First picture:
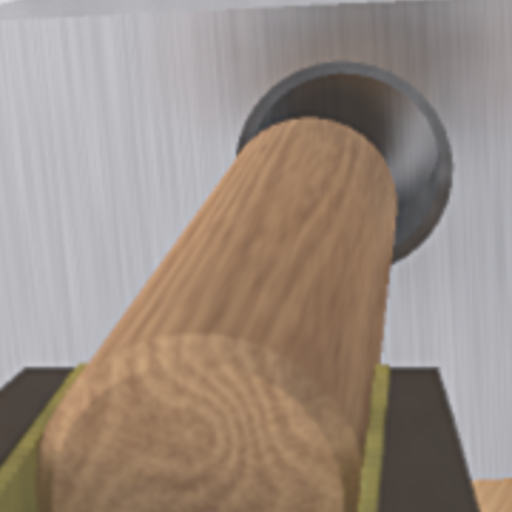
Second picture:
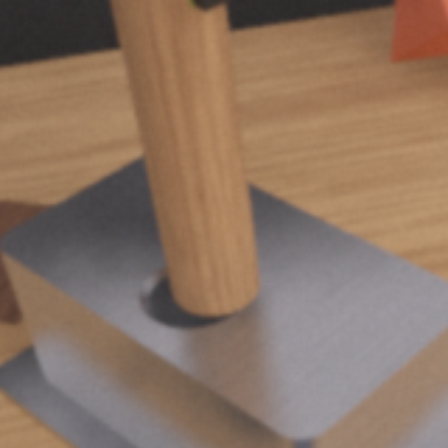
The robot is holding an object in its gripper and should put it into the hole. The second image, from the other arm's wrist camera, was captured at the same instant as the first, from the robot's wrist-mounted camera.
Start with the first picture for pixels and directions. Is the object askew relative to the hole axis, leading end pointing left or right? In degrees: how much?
0°
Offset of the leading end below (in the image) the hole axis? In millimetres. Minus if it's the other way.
4.7
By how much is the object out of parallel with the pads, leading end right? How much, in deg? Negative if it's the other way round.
0
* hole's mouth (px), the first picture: (344, 170)
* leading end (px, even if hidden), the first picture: (311, 201)
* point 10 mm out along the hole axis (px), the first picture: (340, 183)
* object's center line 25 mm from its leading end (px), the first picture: (297, 238)
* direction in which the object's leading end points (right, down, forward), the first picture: [-0.02, -0.22, 0.97]
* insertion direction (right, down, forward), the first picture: [-0.02, -0.23, 0.97]
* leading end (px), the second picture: (217, 291)
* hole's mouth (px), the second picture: (194, 292)
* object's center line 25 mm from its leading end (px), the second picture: (205, 221)
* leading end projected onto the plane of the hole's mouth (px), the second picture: (217, 291)
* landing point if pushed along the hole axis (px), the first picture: (311, 200)
